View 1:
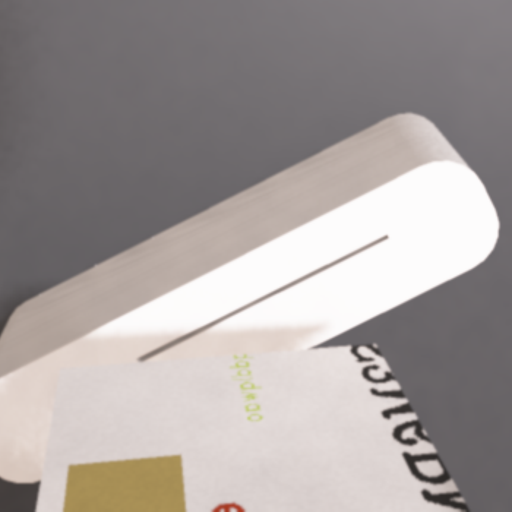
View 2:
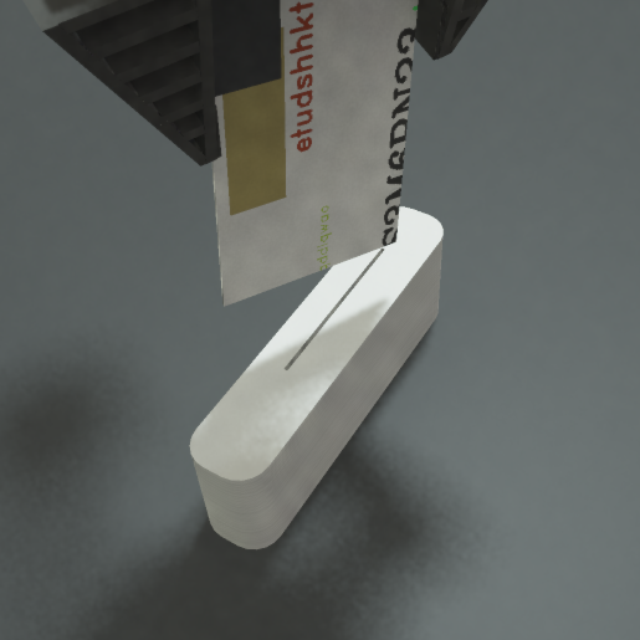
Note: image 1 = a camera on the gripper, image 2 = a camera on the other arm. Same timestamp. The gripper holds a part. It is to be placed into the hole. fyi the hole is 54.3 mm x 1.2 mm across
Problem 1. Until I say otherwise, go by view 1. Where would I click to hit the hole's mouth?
(262, 299)
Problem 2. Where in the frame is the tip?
(221, 357)
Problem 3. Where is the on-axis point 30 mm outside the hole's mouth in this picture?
(268, 383)
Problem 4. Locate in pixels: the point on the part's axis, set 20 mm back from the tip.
(234, 420)
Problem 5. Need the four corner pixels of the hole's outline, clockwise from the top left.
(141, 356), (382, 235), (385, 241), (144, 361)
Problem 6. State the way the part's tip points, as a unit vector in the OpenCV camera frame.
[-0.15, -0.16, 0.97]
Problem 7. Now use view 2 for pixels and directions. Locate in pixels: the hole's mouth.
(337, 306)
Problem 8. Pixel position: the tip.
(313, 272)
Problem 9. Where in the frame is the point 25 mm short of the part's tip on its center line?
(313, 197)
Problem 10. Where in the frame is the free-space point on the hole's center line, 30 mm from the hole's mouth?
(332, 229)
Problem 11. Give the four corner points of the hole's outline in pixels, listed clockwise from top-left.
(379, 250), (383, 251), (289, 367), (285, 366)
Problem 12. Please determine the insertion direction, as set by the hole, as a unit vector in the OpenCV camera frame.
[0.04, 0.65, 0.76]
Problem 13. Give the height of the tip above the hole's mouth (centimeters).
1.92
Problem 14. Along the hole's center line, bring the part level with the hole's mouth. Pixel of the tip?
(316, 319)
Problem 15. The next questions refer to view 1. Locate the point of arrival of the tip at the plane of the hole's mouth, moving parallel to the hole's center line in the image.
(222, 306)
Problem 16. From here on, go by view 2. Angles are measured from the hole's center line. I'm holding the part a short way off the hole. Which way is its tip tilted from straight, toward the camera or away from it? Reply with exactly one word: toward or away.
toward
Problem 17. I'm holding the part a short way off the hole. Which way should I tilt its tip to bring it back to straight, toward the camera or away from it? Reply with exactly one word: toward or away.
away
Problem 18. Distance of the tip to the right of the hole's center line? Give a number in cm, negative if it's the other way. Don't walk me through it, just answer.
-0.61
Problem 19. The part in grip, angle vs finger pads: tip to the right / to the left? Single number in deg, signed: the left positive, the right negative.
8.8
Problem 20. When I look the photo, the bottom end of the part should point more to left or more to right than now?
right
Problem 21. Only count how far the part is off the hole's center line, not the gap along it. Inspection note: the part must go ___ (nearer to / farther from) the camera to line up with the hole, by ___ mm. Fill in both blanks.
Farther from, 4.7 mm
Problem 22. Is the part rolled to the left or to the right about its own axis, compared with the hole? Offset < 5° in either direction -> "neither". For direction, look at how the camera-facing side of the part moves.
Left
